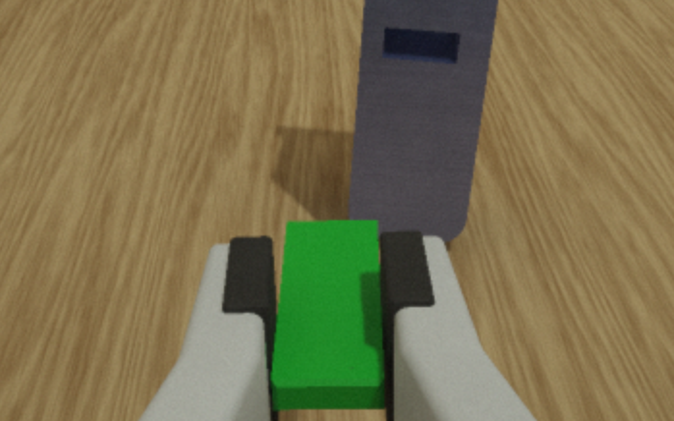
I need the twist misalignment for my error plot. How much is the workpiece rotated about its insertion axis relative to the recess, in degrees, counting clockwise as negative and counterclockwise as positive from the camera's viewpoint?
5°
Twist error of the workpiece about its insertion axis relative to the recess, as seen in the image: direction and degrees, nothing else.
counterclockwise 5°
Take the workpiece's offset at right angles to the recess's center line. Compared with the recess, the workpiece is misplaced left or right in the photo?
Left
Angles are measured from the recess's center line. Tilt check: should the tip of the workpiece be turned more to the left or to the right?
right
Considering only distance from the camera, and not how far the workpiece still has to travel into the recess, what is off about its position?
It is too far from the camera
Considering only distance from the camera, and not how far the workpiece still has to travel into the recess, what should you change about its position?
Move it closer to the camera
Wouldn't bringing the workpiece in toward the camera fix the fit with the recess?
Yes
